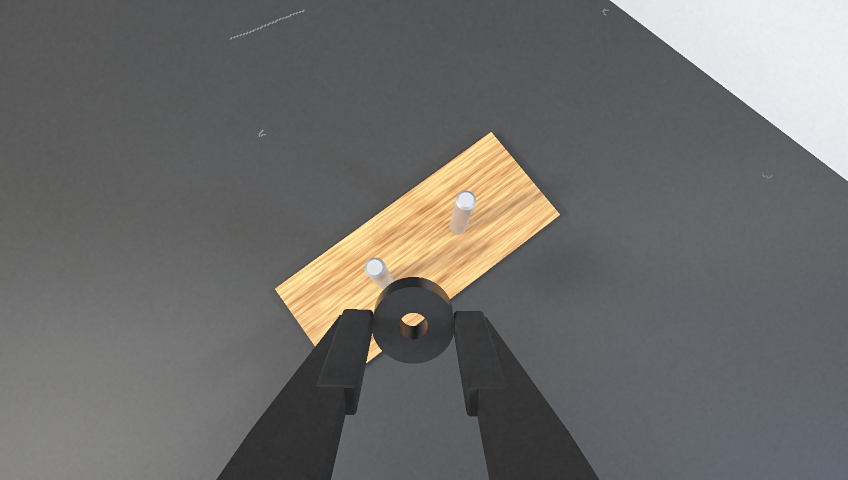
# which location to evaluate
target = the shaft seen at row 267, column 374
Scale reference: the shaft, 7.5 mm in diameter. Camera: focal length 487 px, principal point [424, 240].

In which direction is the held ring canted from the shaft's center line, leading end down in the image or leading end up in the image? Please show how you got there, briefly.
Leading end at [413, 313]
10 mm back along its center line: [413, 327]
If it were straight, that would be at [412, 312]
The difference has a component of 15.0 px down in the image
At about 3.42 px/mm, that's 15.0 / 3.42 = 4.4 mm
Its rear end leans asin(4.4 / 10) = 26° that way, so its leading end points up in the image
Answer: Up
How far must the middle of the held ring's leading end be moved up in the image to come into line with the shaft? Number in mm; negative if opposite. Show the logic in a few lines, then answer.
Leading end at [413, 313], shaft at [374, 267]
Gap along the axis ≈ 16.3 mm
Pushed straight on, it lands at [414, 315]
Its miss has a component of 48.2 px down in the image
Scale that way ≈ 2.85 px/mm
Offset = 48.2 / 2.85 = 16.9 mm
Answer: 16.9
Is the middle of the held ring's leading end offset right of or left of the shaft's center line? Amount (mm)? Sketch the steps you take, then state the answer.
Leading end at [413, 313], shaft at [374, 267]
Gap along the axis ≈ 16.3 mm
Pushed straight on, it lands at [414, 315]
Its miss has a component of 40.4 px right
Scale that way ≈ 2.84 px/mm
Offset = 40.4 / 2.84 = 14.2 mm
Answer: Right, 14.2 mm
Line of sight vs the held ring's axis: 24°
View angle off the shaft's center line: 10°
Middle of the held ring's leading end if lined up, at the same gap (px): [369, 260]
